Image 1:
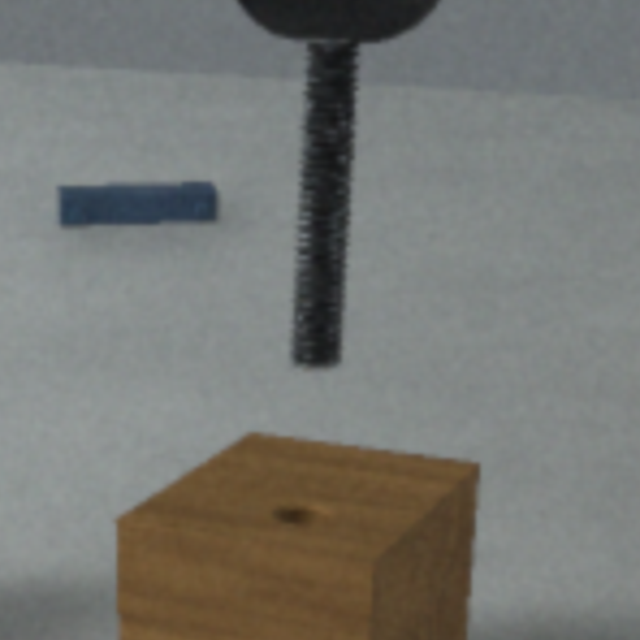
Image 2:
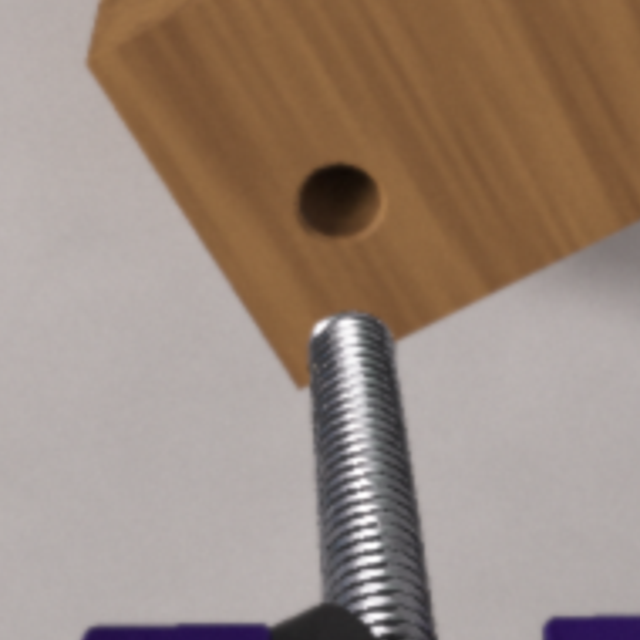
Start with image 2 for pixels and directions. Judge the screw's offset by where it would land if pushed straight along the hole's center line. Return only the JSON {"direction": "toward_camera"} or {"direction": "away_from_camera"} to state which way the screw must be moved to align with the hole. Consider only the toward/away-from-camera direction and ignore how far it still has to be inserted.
{"direction": "toward_camera"}
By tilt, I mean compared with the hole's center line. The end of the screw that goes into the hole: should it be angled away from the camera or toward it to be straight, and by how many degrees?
Away from the camera, 2°
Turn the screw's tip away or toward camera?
away
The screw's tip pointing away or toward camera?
toward
